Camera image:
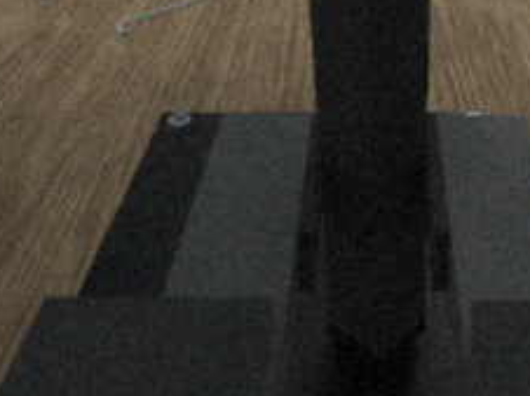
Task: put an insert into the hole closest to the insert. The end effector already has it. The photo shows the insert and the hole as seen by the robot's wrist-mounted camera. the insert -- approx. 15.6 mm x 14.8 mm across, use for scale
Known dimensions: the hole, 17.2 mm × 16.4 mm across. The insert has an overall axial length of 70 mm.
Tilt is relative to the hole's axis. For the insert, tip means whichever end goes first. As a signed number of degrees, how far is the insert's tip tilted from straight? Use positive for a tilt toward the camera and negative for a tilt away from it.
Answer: -13°
